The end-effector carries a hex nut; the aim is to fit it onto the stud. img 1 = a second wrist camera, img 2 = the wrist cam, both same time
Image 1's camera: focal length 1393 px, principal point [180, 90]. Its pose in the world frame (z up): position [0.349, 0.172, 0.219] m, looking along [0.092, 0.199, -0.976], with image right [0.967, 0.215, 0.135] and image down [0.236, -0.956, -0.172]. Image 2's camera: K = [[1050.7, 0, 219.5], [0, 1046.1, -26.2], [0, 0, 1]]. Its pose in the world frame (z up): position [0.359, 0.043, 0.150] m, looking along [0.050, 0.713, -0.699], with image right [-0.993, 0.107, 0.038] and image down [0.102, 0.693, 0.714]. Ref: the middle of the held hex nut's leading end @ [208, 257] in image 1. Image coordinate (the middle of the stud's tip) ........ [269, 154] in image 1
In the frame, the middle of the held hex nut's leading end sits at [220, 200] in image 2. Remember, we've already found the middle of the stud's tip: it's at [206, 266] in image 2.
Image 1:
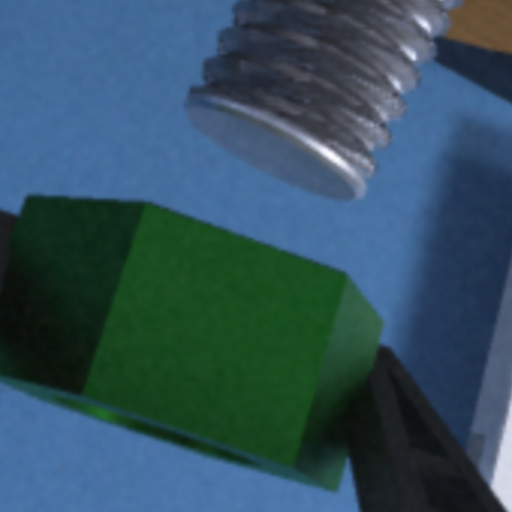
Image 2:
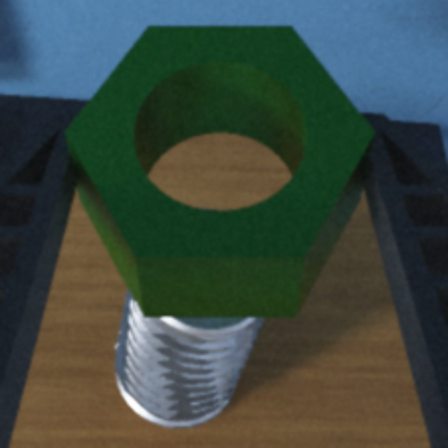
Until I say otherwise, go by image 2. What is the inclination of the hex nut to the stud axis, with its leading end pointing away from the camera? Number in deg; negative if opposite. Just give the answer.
7

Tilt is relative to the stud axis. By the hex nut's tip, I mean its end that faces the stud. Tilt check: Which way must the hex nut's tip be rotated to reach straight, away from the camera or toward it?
The tip must be rotated 7° toward the camera.

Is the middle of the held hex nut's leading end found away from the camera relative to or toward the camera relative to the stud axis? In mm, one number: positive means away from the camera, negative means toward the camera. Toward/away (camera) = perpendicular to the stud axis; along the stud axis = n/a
4.3

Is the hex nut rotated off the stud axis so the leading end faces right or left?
Right

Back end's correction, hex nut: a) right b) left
a

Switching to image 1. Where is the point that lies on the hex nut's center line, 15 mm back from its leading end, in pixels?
[168, 383]

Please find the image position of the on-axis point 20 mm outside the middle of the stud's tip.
[188, 311]

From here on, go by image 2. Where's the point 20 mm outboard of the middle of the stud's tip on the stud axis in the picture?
[226, 200]

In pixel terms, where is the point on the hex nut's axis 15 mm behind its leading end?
[220, 151]

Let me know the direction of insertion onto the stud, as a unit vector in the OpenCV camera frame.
[-0.16, 0.70, 0.70]

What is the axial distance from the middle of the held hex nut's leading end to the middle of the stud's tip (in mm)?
13.2 mm

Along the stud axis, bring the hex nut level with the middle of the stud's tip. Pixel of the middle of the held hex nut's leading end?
[207, 243]

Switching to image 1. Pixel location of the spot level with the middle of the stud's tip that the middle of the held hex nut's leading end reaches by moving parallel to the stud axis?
[260, 158]

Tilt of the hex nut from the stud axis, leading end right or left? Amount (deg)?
Left, 10°
